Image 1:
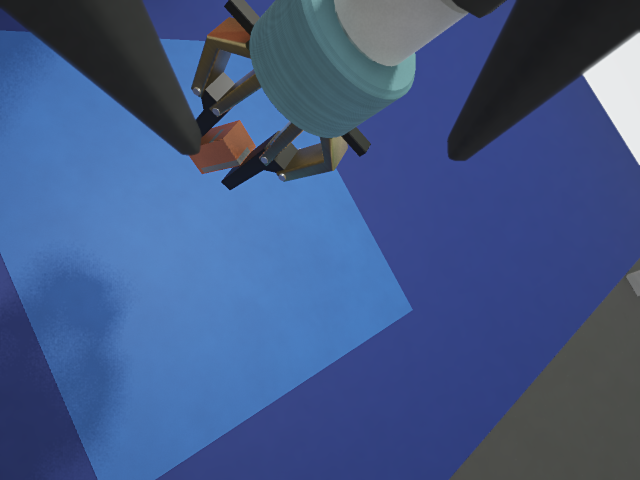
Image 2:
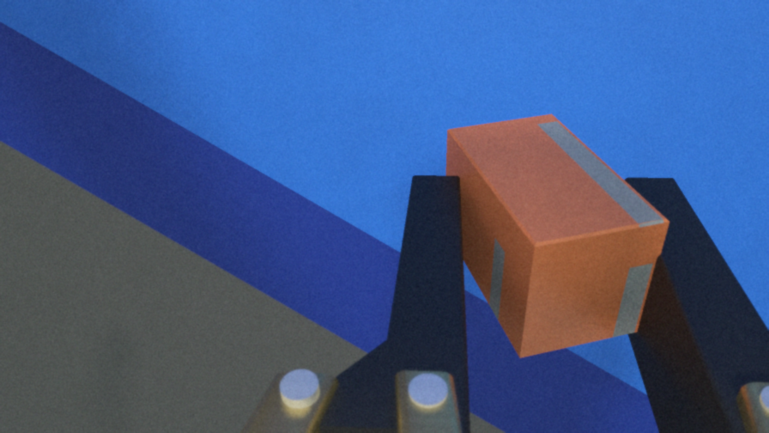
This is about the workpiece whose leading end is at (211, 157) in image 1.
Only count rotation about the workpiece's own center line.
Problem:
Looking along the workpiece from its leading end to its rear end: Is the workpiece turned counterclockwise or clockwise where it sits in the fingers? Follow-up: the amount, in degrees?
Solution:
19 degrees clockwise

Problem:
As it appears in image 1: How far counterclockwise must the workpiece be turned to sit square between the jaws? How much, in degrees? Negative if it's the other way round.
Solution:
19

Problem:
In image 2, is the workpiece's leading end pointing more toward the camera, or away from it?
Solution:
Away

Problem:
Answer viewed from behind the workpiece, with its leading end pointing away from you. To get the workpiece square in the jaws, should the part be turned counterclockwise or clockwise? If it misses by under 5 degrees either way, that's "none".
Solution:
Clockwise
